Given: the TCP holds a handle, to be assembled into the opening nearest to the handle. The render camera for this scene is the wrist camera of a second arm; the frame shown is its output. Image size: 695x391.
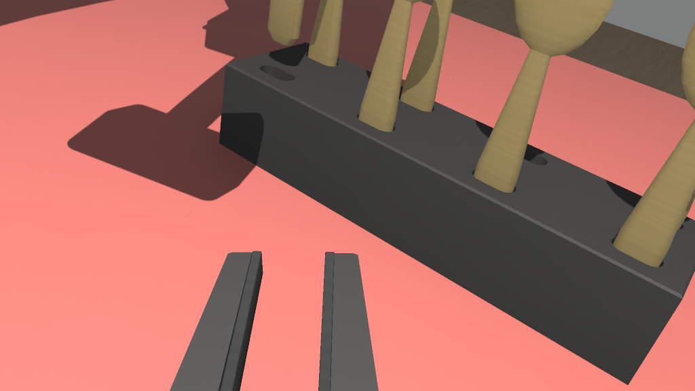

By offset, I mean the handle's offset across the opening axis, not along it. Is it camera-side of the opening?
No.

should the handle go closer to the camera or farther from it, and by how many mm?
closer to the camera, 5.6 mm

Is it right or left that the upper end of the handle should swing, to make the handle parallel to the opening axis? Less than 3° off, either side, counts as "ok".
ok

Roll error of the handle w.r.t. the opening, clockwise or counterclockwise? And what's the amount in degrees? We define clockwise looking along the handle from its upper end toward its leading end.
counterclockwise, 2.5°
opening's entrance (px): [277, 73]
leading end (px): [282, 41]
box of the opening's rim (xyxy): [260, 65, 294, 81]
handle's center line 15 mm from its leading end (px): [286, 4]
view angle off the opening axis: 67.1°
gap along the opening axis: 10.9 mm
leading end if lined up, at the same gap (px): [280, 46]
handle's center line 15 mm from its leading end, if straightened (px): [287, 4]
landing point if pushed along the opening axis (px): [278, 67]
